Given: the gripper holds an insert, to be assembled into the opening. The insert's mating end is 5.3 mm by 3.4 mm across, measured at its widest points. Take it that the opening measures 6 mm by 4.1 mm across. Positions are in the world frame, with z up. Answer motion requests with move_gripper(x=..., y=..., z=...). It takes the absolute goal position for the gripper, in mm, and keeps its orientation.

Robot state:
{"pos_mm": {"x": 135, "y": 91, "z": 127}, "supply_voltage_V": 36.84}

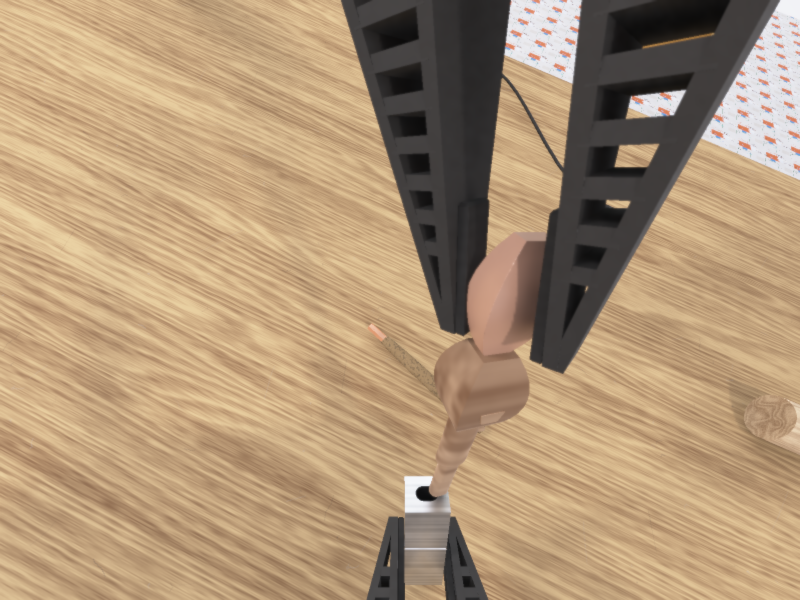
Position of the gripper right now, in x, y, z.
{"x": 135, "y": 91, "z": 127}
